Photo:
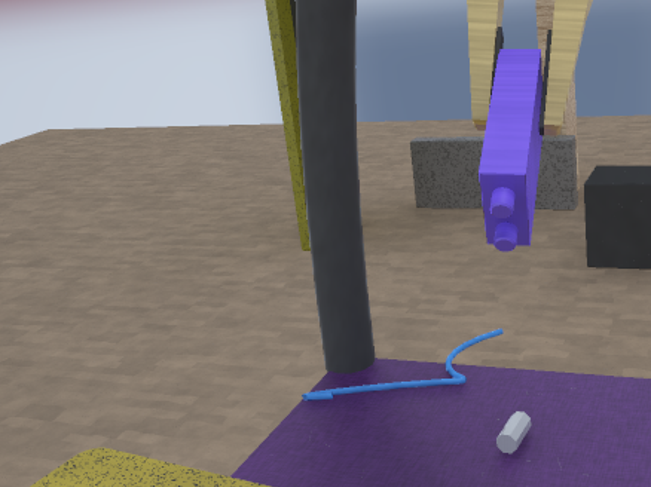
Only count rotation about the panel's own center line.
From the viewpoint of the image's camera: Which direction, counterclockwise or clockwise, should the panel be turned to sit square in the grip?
Clockwise
